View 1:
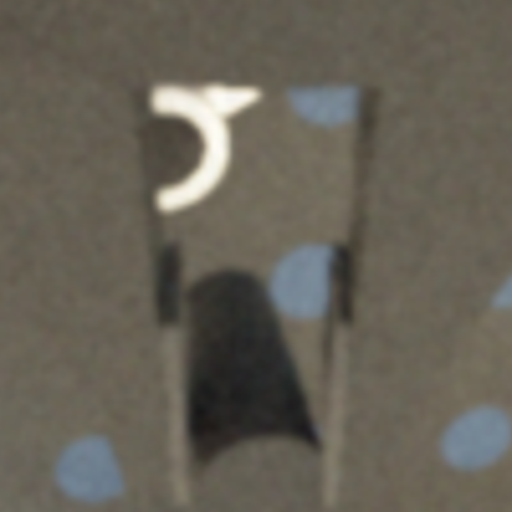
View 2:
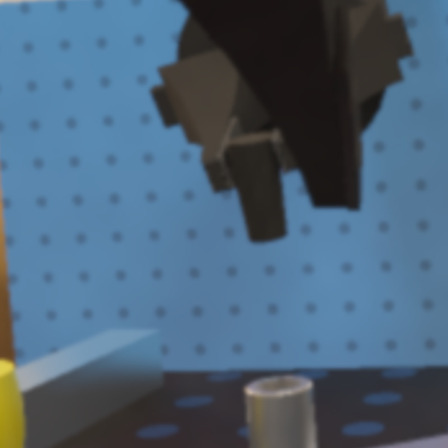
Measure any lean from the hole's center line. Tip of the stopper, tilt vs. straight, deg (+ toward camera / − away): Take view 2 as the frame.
-8°

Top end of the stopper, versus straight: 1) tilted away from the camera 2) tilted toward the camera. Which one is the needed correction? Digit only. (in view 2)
1

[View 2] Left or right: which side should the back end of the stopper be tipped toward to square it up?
Right
